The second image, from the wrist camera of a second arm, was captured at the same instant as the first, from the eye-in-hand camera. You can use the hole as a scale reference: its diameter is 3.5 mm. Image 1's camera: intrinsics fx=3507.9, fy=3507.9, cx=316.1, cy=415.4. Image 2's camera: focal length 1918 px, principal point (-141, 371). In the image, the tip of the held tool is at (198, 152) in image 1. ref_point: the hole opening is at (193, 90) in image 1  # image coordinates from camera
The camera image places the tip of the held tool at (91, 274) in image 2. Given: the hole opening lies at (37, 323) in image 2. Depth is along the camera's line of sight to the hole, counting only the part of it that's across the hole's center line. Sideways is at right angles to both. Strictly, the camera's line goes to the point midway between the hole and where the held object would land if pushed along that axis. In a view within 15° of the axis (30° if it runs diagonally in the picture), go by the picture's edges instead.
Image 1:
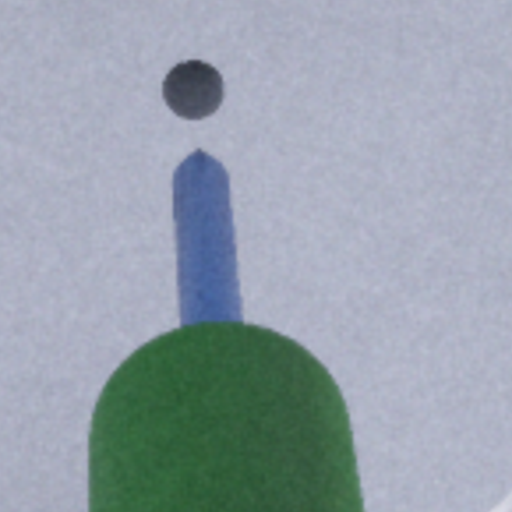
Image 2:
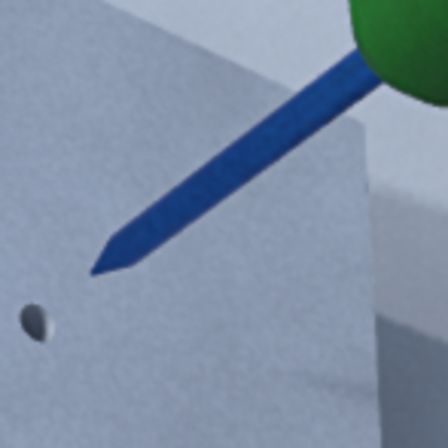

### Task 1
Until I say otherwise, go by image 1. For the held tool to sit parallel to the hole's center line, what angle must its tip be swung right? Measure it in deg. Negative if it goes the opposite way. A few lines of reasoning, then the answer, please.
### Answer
Tip at (198, 152)
30 mm back along its center line: (215, 378)
If it were straight, that would be at (196, 380)
The difference has a component of 19.1 px right
At about 22.07 px/mm, that's 19.1 / 22.07 = 0.9 mm
Its rear end leans asin(0.9 / 30) = 2° that way, so its tip points left
=> 2
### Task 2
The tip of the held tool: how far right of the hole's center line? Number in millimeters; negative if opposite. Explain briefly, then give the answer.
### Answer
Tip at (198, 152), hole at (193, 90)
Gap along the axis ≈ 8.5 mm
Pushed straight in, it lands at (198, 99)
Its miss has a component of 5.4 px right
Scale that way ≈ 18.1 px/mm
Offset = 5.4 / 18.1 = 0.3 mm
=> 0.3
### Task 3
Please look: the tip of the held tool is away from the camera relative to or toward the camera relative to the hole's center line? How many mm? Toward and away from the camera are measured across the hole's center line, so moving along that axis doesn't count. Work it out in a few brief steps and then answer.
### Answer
Image 1: tip at (198, 152), hole at (193, 90)
Image 2: tip at (91, 274), hole at (37, 323)
Let g be the gap along the axis, d the offset away from image 1's camera, and s the offset to the right in image 1
s ≈ 0.3 mm
In image 1 it looks 3.3 mm out along the axis: 0.33 g + 0.94 d = 3.3
In image 2 it looks 5.7 mm out along the axis: 0.69 g + 0.08 d - 0.72 s = 5.7
Solving: g = 8.5 mm, d = 0.5 mm
=> away, 0.5 mm
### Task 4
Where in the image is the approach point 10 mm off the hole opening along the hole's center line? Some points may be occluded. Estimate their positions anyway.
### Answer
(192, 152)
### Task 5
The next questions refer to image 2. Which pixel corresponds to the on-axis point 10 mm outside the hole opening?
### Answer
(108, 270)
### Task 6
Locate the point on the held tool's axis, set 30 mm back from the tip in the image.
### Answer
(346, 83)
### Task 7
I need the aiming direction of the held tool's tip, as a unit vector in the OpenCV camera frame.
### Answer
[-0.47, 0.38, 0.80]
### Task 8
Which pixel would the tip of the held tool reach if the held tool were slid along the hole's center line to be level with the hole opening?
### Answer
(31, 318)
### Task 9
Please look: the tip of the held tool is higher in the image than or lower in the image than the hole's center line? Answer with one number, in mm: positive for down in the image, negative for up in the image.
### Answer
-0.6
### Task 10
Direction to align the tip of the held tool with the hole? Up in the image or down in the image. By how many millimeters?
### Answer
down, 0.6 mm
